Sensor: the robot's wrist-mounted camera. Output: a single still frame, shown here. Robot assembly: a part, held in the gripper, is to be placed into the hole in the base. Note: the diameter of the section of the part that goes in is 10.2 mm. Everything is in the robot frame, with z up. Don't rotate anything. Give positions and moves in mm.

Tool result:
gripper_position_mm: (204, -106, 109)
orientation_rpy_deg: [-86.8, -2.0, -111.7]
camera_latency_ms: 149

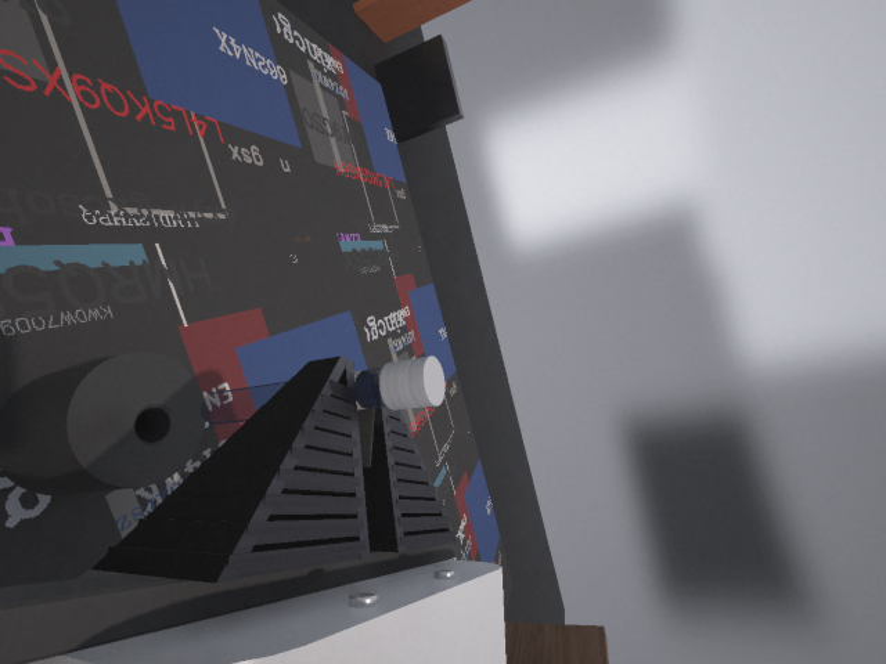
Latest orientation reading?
[-86.8, -2.0, -111.7]
